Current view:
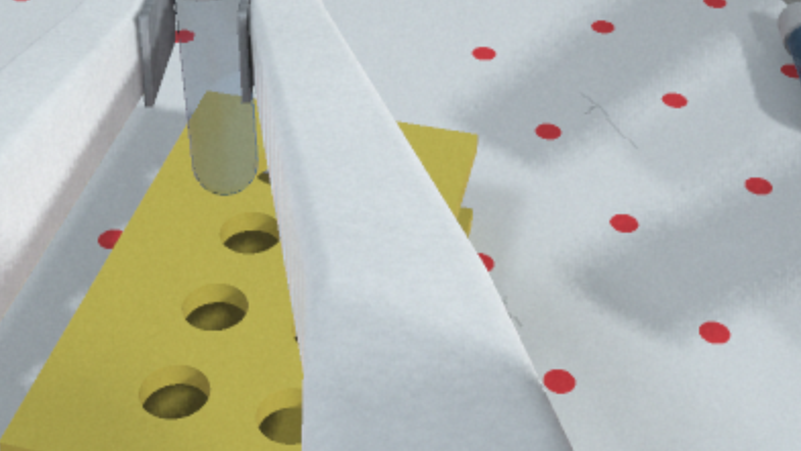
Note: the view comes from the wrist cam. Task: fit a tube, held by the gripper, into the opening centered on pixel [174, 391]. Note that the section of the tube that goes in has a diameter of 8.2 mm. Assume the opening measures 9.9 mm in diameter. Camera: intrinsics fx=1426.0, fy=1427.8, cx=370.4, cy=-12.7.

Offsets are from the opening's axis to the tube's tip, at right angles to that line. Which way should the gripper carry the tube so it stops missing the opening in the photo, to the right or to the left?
It should carry it to the left.
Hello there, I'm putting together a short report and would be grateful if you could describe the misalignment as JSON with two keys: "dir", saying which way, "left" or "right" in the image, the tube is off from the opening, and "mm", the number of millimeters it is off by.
{"dir": "right", "mm": 8.6}
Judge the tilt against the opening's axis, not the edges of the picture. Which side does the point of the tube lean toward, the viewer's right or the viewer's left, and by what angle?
The viewer's right, 2°
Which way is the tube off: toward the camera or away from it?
Toward the camera, 1.4 mm.
